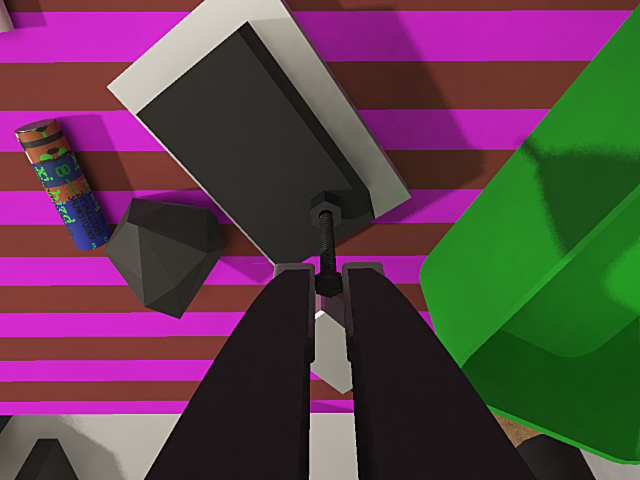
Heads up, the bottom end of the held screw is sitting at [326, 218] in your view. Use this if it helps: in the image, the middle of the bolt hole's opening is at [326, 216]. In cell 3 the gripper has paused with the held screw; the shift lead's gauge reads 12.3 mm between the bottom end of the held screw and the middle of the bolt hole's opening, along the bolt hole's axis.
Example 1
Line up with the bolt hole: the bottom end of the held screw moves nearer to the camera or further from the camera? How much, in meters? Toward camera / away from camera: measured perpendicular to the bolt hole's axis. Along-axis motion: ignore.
0.0061 m further
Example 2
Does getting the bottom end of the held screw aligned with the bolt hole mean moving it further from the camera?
Yes
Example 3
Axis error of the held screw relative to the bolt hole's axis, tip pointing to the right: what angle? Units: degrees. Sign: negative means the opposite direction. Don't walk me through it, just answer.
-0.1
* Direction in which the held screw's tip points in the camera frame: [-0.01, -0.56, 0.83]
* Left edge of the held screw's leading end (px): [319, 218]
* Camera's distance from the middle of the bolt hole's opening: 14.3 cm
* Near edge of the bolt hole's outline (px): [325, 209]
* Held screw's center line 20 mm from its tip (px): [327, 260]
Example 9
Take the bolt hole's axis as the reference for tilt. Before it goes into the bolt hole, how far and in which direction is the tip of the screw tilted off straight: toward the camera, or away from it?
1.7° toward the camera
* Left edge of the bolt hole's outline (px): [318, 216]
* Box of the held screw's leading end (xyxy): [319, 212, 333, 224]
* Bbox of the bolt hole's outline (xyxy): [318, 209, 333, 222]
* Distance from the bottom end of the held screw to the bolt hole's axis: 0.0061 m
